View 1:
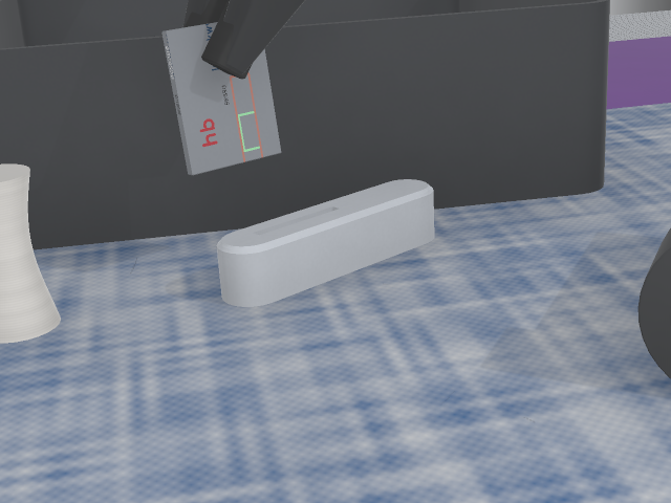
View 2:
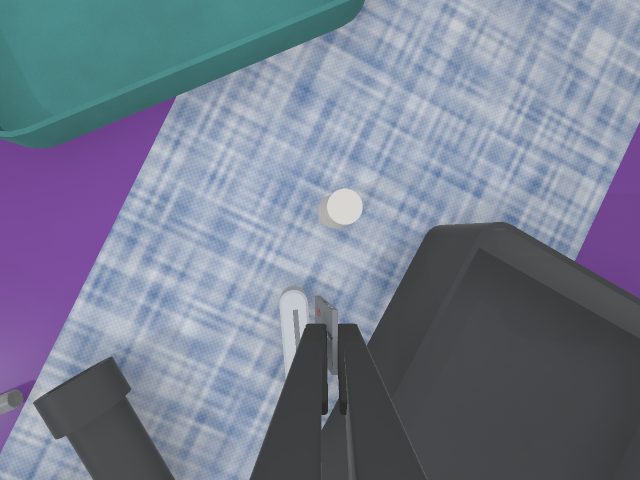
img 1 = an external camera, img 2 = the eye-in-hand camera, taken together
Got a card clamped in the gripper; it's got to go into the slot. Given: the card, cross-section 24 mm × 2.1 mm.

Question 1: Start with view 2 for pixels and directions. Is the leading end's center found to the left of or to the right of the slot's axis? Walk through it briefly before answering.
Leading end at (317, 321), slot at (297, 333)
Gap along the axis ≈ 14.1 mm
Pushed straight in, it lands at (315, 313)
Its miss has a component of 20.8 px right
Scale that way ≈ 2.01 px/mm
Offset = 20.8 / 2.01 = 10.3 mm
Answer: right

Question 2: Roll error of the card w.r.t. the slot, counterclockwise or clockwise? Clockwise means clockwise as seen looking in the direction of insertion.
clockwise

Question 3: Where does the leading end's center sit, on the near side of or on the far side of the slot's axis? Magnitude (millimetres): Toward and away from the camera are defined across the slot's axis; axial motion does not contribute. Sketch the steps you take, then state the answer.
View 2: leading end at (317, 321), slot at (297, 333)
View 1: leading end at (235, 163), slot at (297, 220)
Let g be the gap along the axis, d the offset away from view 2's camera, and s the offset to the right in view 2
s ≈ 10.4 mm
In view 2 it looks -4.8 mm out along the axis: 0.29 g + 0.95 d - 0.1 s = -4.8
In view 1 it looks 14.0 mm out along the axis: 0.95 g + 0.21 d + 0.23 s = 14.0
Solving: g = 14.0 mm, d = -8.2 mm
Answer: 8.2 mm to the near side

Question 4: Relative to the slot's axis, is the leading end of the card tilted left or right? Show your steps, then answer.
Leading end at (317, 321)
30 mm back along its center line: (333, 341)
If it were straight, that would be at (323, 342)
The difference has a component of 10.5 px right
At about 2.69 px/mm, that's 10.5 / 2.69 = 3.9 mm
Its tail end leans asin(3.9 / 30) = 7° that way, so its leading end points left
Answer: left

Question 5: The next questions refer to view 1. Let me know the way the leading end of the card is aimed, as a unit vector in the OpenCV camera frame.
[0.14, 0.96, 0.25]

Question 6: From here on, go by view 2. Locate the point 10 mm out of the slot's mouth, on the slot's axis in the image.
(297, 340)

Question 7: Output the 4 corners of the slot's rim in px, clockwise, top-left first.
(292, 309), (297, 309), (301, 357), (296, 358)

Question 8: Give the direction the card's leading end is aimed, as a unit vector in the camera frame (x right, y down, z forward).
[-0.21, -0.01, 0.98]

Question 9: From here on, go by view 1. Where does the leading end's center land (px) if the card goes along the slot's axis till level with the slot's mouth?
(241, 221)

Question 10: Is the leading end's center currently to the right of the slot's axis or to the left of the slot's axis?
left

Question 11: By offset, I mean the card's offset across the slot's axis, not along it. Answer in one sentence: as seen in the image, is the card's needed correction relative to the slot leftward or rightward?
Its needed correction is rightward.
